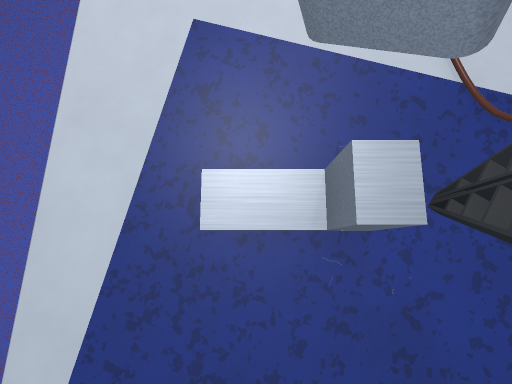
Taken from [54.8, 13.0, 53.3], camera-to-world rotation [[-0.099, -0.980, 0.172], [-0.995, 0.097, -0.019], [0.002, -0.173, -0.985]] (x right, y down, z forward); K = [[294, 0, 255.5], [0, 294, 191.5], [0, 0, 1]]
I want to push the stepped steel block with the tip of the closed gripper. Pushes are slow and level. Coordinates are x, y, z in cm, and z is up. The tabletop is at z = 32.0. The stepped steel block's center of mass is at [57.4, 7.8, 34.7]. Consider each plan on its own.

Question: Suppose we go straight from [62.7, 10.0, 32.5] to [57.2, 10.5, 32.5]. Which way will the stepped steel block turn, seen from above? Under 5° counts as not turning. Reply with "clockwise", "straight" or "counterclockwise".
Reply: counterclockwise

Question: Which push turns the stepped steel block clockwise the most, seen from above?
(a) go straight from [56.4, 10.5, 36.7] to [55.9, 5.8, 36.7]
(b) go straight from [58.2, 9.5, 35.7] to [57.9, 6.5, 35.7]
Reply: (b)

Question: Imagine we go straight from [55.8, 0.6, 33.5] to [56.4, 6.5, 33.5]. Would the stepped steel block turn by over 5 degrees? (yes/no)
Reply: yes

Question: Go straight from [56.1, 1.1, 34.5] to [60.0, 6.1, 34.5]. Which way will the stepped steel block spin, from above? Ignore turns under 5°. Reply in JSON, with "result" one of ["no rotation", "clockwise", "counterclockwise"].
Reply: {"result": "counterclockwise"}

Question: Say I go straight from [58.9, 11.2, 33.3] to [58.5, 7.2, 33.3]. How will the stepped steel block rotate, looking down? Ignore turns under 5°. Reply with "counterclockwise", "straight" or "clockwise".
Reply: clockwise

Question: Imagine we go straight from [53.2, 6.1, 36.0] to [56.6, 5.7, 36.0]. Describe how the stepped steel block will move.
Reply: It slides, and turns counterclockwise by about 25° (seen from above).

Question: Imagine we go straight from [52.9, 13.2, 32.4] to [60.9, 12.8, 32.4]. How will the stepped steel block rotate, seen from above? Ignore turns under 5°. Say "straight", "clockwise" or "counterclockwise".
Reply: clockwise

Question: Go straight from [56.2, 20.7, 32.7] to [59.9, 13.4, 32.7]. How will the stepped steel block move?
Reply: It slides, and turns clockwise by about 15° (seen from above).
